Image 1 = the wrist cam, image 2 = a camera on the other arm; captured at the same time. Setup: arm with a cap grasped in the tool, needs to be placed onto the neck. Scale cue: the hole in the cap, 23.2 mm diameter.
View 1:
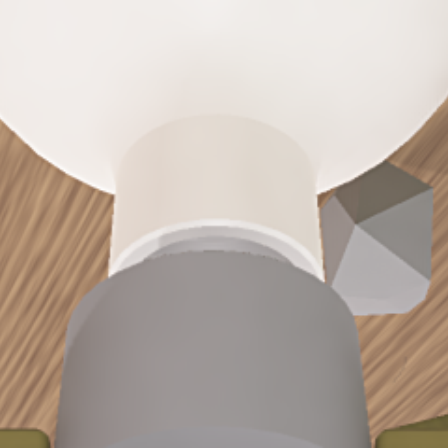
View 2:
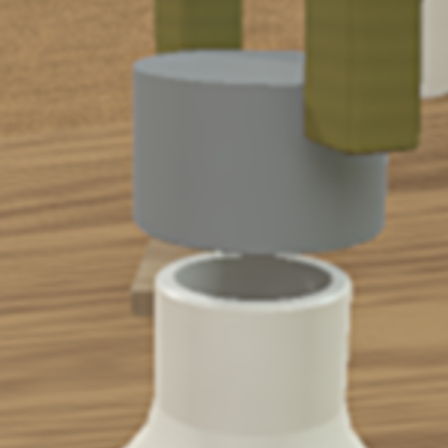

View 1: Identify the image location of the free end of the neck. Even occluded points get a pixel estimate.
[215, 294]
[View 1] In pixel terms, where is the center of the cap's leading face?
[212, 342]
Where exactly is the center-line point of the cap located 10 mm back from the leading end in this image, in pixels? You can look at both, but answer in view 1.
[212, 437]
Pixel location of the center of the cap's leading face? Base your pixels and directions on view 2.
[259, 221]
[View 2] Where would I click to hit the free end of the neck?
[253, 276]
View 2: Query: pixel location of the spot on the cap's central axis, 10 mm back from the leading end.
[260, 133]
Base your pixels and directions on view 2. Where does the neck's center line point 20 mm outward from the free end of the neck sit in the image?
[255, 99]
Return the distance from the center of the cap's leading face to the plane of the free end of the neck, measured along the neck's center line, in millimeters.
6.2
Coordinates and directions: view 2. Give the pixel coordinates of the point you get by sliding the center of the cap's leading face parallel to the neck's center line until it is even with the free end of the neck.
[258, 275]
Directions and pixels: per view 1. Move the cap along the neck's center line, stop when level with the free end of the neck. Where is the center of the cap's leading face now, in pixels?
[212, 289]
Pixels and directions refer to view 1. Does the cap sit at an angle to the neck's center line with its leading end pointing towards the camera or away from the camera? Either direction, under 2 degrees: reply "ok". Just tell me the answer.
ok
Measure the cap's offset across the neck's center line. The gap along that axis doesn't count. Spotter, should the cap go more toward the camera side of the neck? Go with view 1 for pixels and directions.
No
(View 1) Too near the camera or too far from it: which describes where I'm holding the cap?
Too near the camera.
